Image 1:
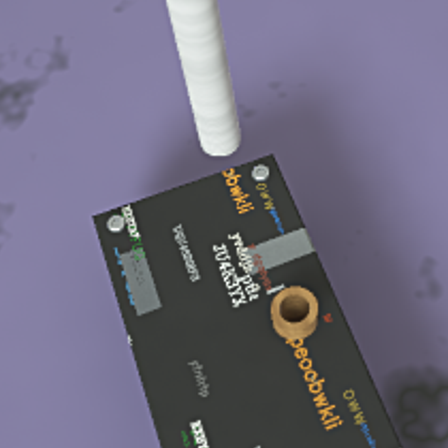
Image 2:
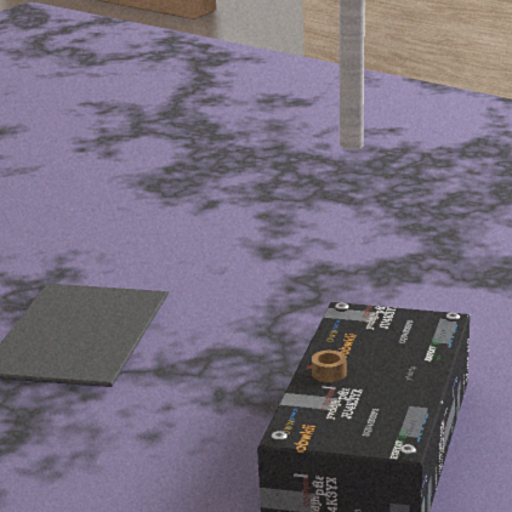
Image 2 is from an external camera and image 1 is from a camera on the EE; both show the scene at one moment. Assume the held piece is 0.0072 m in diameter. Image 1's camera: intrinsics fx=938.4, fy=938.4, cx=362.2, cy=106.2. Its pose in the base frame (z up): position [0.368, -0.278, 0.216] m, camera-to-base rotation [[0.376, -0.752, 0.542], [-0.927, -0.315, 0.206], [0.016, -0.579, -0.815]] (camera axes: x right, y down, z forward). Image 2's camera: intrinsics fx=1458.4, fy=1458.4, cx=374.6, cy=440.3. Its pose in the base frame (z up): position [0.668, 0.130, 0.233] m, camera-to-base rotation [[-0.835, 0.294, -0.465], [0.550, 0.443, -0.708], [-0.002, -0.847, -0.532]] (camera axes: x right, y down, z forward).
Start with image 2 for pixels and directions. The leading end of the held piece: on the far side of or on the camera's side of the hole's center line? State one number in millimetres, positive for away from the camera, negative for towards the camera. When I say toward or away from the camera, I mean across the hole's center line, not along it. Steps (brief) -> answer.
Image 2: lower end at x=351, y=145, hole at x=328, y=358
Image 1: lower end at x=220, y=138, hole at x=294, y=308
Let g be the gap along the axis, d the offset away from image 2's camera, and s the offset to the right in image 2
s ≈ 8.2 mm
In image 2 it looks 63.5 mm out along the axis: 0.88 g + 0.48 d = 63.5
In image 1 it looks 31.0 mm out along the axis: 0.4 g - 0.81 d - 0.43 s = 31.0
Solving: g = 75.2 mm, d = -5.5 mm
Final answer: -5.5

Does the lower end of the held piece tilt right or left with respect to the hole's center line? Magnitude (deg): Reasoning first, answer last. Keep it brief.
Lower end at x=351, y=145
30 mm back along its center line: x=351, y=45
If it were straight, that would be at x=350, y=45
The difference has a component of 1.6 px right
At about 3.47 px/mm, that's 1.6 / 3.47 = 0.5 mm
Its rear end leans asin(0.5 / 30) = 1° that way, so its lower end points left
Final answer: Left, 1°

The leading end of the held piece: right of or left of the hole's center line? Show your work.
Lower end at x=351, y=145, hole at x=328, y=358
Gap along the axis ≈ 75.5 mm
Pushed straight in, it lands at x=353, y=366
Its miss has a component of 24.9 px right
Scale that way ≈ 3.05 px/mm
Offset = 24.9 / 3.05 = 8.2 mm
Final answer: Right

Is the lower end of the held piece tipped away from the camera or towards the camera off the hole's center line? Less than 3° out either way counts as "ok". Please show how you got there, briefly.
If it were straight, the held piece would be seen about 69° from end-on
It's seen about 71° from end-on
Its rear end leans 71 - 69 = 2° away from the camera, so its lower end points towards the camera
Final answer: ok
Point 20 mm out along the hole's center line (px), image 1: x=290, y=272
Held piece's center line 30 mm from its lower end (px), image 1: x=199, y=34
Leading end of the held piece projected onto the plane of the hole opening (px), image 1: x=254, y=309
